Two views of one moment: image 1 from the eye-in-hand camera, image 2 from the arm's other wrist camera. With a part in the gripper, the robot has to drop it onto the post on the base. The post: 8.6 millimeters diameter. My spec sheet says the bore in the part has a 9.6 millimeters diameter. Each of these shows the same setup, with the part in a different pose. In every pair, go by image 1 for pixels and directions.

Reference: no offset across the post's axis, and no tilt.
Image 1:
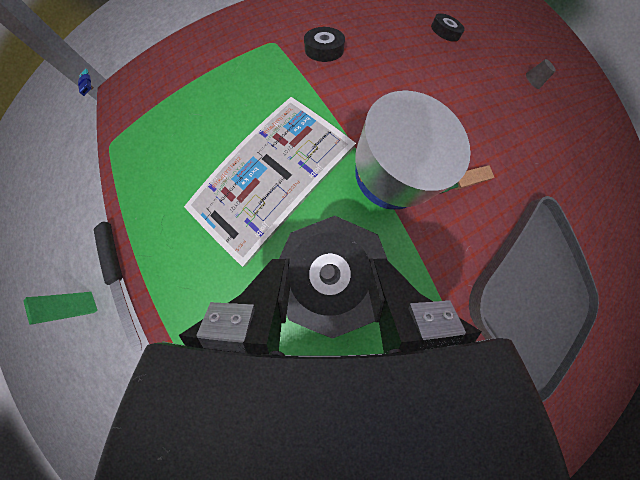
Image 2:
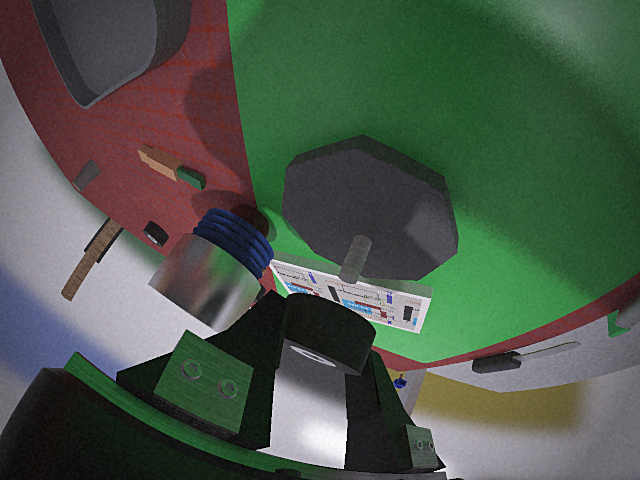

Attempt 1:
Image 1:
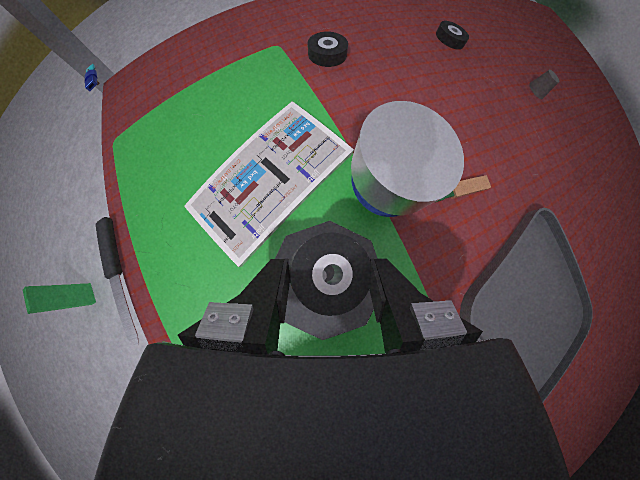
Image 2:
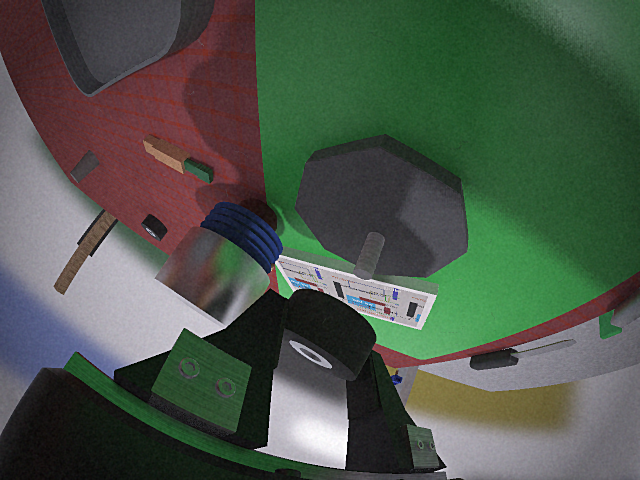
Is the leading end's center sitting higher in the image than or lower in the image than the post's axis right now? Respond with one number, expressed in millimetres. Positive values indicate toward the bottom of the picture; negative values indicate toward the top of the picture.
-3

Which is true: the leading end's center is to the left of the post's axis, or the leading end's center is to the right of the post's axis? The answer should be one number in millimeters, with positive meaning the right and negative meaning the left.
3

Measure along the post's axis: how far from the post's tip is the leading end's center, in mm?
23 mm

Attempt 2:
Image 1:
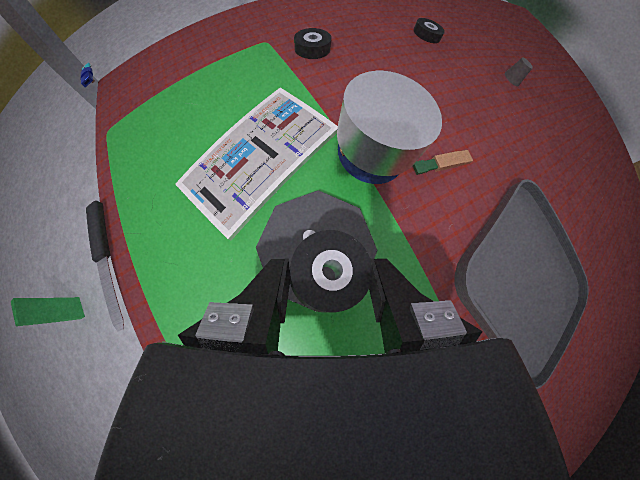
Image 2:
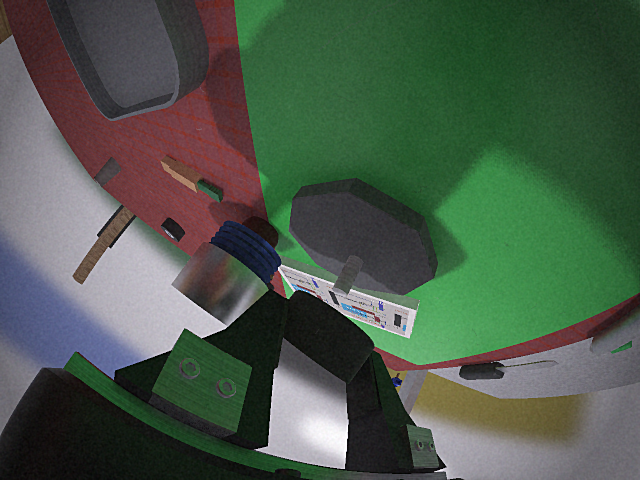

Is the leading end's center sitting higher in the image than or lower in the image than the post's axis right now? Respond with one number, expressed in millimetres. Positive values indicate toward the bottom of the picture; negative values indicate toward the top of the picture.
24

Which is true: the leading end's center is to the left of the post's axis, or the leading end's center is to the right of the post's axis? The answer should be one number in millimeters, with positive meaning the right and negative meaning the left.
8

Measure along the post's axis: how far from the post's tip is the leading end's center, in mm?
20 mm
